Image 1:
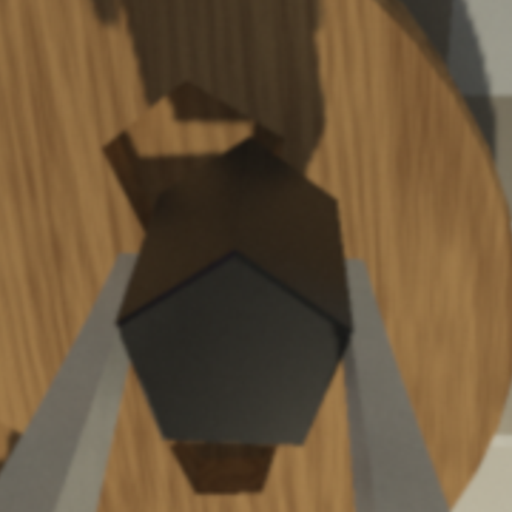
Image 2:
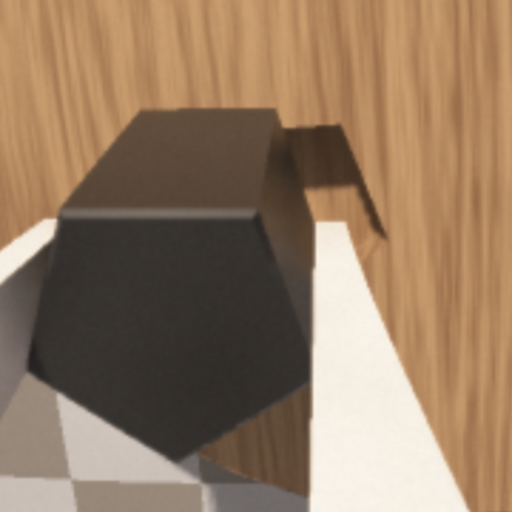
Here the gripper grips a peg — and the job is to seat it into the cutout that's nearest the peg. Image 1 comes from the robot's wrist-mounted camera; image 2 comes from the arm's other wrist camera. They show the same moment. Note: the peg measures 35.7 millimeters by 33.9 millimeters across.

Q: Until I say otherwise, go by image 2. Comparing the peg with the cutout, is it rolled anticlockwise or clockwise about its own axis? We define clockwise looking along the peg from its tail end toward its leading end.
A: Clockwise

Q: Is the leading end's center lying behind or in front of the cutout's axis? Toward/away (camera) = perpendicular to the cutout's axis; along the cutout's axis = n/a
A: In front

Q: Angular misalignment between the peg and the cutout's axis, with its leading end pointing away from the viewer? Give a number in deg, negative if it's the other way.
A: -3

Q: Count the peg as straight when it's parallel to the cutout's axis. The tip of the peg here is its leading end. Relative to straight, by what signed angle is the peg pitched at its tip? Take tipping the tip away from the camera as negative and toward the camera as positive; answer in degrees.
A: +3°

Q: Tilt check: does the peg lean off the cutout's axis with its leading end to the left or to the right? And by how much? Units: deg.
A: Left, 1 degree
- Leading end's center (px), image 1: [247, 221]
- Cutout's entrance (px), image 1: [195, 170]
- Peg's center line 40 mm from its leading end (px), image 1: [236, 328]
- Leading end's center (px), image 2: [211, 196]
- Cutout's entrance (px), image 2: [281, 217]
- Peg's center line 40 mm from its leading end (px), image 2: [175, 299]
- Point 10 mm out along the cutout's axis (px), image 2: [278, 235]
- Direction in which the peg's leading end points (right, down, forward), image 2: [0.00, -0.38, 0.92]
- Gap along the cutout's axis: 9.4 mm
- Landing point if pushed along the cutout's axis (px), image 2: [217, 181]
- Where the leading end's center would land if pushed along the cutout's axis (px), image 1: [249, 200]

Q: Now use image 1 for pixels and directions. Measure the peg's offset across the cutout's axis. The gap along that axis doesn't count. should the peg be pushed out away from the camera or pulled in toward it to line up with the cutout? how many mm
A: pulled in toward the camera, 5.1 mm

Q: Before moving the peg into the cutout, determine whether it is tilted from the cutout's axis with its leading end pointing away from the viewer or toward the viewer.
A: Away

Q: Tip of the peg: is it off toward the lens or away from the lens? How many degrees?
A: Away from the lens, 3°
